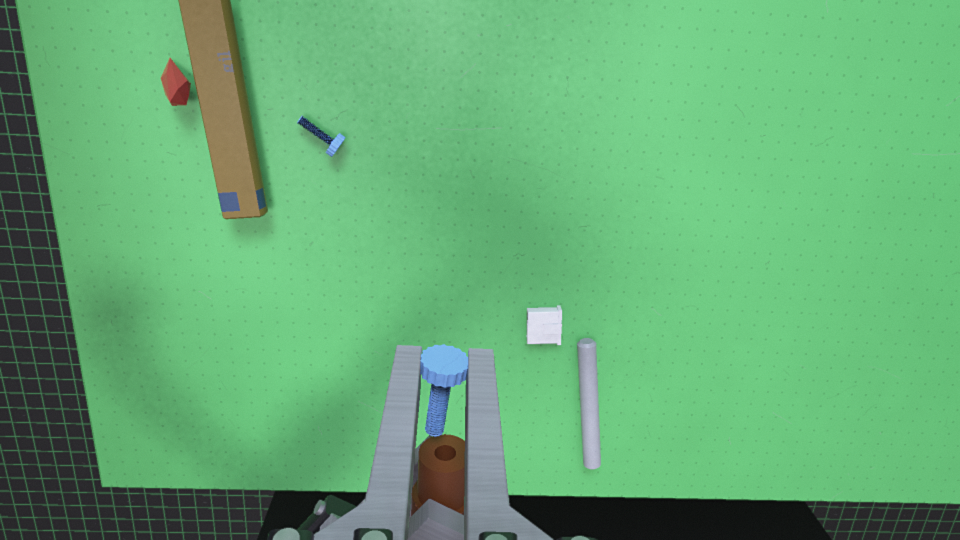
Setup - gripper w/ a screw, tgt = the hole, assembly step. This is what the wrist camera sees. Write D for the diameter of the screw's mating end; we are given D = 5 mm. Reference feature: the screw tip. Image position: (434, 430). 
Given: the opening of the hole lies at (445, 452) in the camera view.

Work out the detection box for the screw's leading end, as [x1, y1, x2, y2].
[425, 423, 443, 436]

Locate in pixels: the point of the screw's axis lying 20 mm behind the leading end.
(443, 368)

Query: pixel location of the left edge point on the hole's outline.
(434, 452)

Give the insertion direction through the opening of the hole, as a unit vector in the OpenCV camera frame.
[-0.07, 0.86, 0.50]

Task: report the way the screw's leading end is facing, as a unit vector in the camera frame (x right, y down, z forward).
[-0.15, 0.85, 0.50]

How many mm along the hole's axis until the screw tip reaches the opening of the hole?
3.7 mm

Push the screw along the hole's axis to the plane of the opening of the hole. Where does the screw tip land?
(433, 440)

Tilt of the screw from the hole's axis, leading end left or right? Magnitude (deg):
left, 5°

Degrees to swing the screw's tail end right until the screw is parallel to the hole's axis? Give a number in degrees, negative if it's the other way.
-5

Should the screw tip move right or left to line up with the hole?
right

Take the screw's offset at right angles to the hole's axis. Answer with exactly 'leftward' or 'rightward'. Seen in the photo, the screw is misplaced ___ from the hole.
leftward

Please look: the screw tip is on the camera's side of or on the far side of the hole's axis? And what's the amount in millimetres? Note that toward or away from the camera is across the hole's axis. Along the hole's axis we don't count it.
far side, 4.2 mm

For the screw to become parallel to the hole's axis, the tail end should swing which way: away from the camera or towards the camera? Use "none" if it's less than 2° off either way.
none
